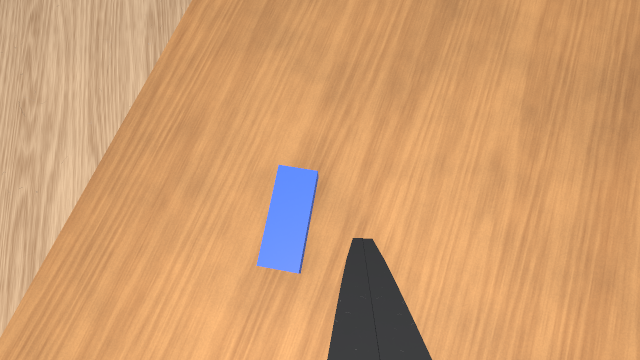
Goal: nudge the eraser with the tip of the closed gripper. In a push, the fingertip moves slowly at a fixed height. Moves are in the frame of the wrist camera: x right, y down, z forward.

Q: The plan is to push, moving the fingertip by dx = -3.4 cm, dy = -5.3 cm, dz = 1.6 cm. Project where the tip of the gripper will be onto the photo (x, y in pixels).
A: (294, 147)

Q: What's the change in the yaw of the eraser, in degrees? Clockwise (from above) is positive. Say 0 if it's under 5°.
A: -28
